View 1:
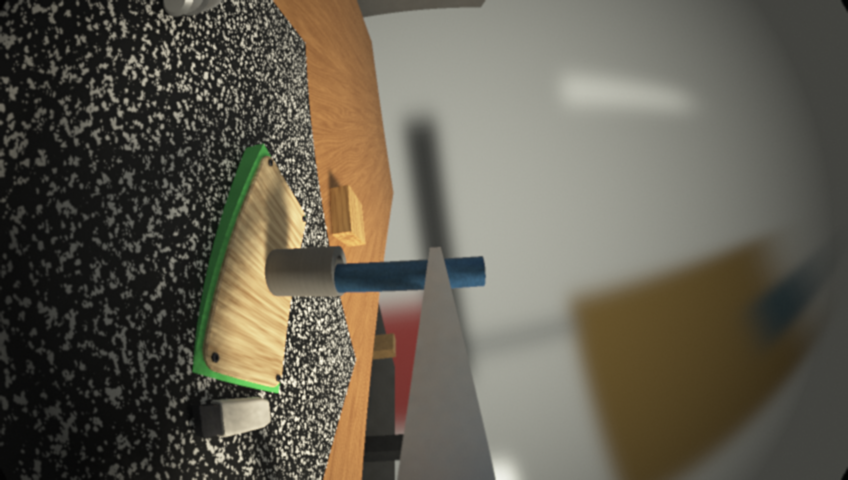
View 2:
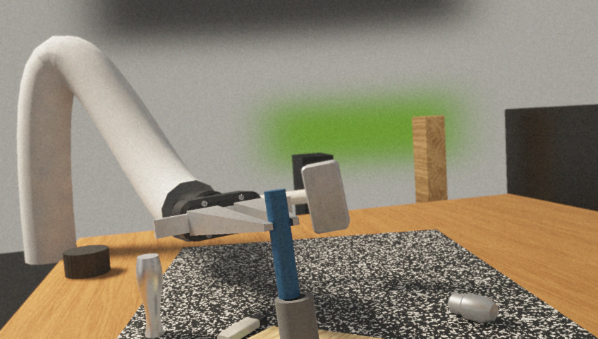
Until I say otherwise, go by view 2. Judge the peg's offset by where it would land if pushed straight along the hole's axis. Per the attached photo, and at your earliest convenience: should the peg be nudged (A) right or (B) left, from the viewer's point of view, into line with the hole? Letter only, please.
A
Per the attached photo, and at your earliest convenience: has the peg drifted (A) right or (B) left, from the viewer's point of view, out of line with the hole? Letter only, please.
B
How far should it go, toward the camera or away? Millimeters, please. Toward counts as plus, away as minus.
+3.9 mm
